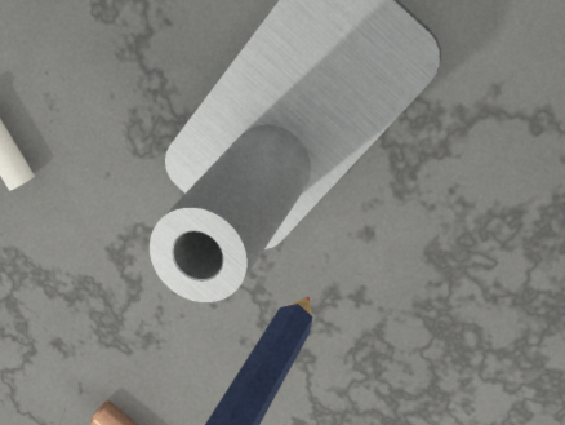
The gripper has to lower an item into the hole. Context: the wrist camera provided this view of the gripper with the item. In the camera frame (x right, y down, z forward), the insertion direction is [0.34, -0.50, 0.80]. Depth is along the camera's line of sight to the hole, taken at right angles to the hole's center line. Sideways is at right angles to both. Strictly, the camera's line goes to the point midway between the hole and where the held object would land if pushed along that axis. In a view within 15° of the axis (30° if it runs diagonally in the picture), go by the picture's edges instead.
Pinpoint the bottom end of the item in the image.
(307, 298)
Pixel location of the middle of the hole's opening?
(197, 256)
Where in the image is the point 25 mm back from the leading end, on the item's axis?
(275, 352)
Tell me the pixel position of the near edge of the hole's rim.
(209, 237)
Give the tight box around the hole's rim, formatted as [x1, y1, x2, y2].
[173, 232, 222, 279]
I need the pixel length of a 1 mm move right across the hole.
4.4
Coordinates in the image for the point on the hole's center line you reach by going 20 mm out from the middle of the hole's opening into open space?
(165, 295)
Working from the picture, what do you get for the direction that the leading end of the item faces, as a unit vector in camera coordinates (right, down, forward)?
[0.35, -0.47, 0.82]
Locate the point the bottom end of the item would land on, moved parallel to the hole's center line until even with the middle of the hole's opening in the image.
(316, 282)
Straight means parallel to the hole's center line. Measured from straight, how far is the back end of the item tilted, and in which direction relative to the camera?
2°, toward the camera
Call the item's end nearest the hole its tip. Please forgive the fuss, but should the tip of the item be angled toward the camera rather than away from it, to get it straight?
Yes
